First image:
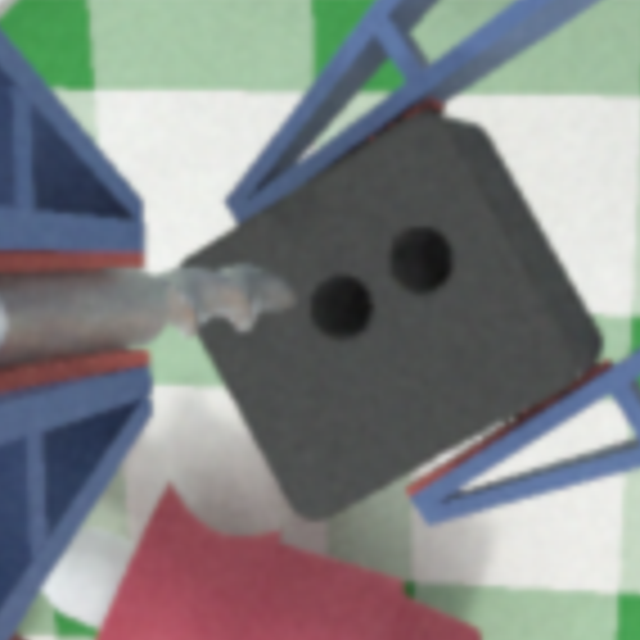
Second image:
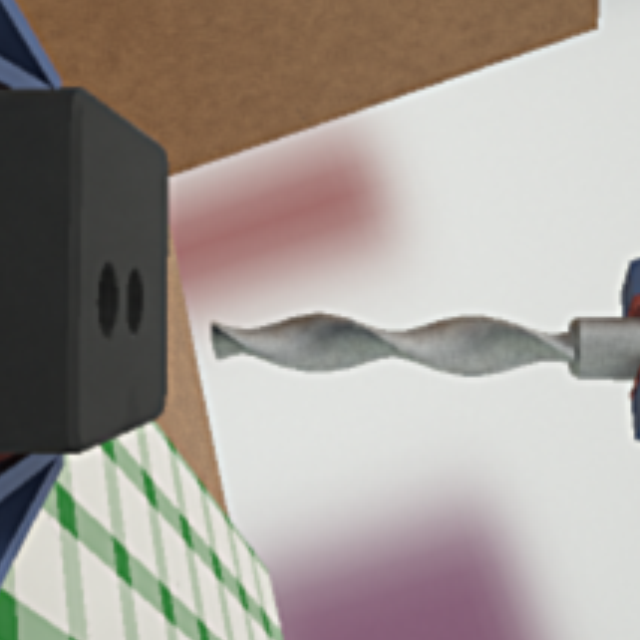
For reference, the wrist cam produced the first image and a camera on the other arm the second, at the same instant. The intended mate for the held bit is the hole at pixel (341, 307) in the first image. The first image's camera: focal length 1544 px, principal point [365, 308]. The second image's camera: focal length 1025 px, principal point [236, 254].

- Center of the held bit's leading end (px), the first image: [268, 296]
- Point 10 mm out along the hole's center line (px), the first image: [307, 314]
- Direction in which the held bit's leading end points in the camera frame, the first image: [0.23, -0.03, 0.97]
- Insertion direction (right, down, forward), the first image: [0.27, -0.06, 0.96]
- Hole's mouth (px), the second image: [135, 302]
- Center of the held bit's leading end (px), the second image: [215, 340]
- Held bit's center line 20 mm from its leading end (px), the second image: [437, 345]
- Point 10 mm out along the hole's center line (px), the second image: [245, 302]
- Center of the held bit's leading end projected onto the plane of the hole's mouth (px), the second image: [144, 340]
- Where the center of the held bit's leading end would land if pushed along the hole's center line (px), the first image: [292, 292]
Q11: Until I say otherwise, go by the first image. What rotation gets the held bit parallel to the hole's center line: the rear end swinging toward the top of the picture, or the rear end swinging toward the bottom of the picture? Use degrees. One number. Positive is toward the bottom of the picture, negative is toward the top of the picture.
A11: 1
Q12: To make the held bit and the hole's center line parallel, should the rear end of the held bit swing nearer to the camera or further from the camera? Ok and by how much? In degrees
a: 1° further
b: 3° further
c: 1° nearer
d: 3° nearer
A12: b
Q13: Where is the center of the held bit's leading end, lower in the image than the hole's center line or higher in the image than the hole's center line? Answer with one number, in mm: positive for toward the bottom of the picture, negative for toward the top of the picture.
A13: -2.2
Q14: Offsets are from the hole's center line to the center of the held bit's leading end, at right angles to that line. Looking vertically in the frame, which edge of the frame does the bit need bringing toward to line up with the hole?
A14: The bottom edge
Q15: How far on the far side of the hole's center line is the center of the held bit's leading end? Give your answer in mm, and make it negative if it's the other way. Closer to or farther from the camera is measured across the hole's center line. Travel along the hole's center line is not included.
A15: 4.4
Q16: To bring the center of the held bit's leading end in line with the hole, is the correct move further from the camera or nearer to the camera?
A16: Nearer
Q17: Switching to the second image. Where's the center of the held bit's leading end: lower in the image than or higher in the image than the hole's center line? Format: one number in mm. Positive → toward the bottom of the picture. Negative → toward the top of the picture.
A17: 3.5
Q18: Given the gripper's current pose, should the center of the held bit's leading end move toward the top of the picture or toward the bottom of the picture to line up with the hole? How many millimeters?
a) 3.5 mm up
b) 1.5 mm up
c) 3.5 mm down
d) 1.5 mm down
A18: a
